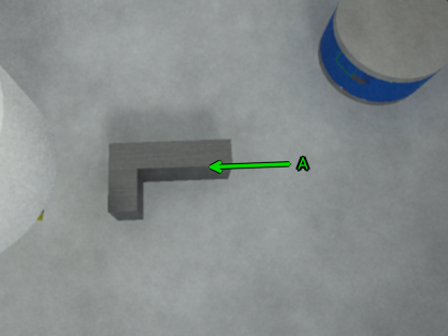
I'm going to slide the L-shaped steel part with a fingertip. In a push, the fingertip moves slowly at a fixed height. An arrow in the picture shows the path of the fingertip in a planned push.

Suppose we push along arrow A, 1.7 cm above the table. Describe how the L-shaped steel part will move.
It slides along with almost no turn.
